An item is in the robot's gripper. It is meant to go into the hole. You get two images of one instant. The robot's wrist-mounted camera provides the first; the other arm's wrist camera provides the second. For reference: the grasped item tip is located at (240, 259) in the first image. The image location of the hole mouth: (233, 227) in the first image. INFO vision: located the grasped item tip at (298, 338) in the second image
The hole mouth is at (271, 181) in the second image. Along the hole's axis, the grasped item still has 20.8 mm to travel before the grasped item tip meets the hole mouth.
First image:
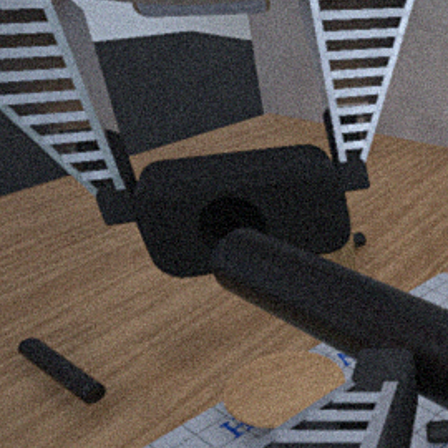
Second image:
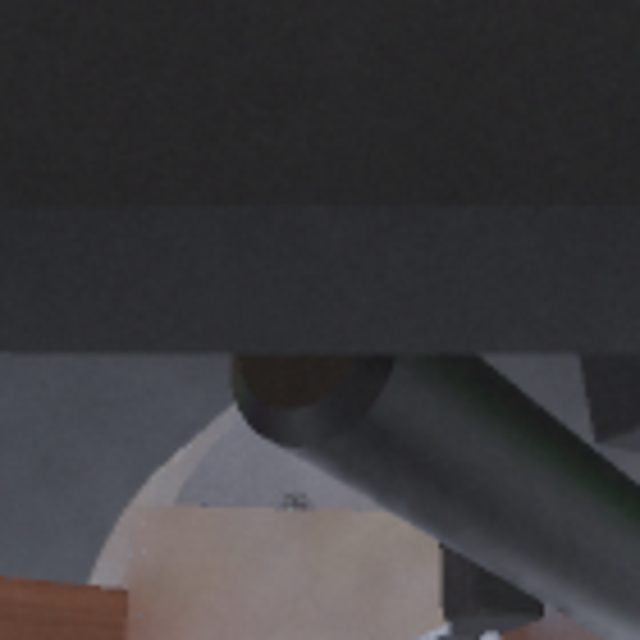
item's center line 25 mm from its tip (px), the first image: (315, 295)
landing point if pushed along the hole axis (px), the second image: (291, 204)
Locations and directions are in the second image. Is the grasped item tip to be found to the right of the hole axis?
yes
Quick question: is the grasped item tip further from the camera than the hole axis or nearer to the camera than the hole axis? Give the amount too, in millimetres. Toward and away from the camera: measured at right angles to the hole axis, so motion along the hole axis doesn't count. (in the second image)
1.6 mm nearer
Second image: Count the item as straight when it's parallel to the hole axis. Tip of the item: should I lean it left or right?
Right.
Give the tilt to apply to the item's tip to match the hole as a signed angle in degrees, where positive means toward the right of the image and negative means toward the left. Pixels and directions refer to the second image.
+29°
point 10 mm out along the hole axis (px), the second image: (277, 252)
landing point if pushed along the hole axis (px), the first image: (237, 221)
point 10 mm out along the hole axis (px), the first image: (234, 245)
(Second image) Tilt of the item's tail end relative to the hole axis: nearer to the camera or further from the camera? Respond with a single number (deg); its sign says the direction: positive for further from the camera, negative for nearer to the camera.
-4
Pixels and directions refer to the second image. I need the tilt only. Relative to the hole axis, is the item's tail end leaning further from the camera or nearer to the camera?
nearer
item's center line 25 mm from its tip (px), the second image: (455, 447)
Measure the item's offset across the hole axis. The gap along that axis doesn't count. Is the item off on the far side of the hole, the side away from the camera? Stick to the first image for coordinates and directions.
No
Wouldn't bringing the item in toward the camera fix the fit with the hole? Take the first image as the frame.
No
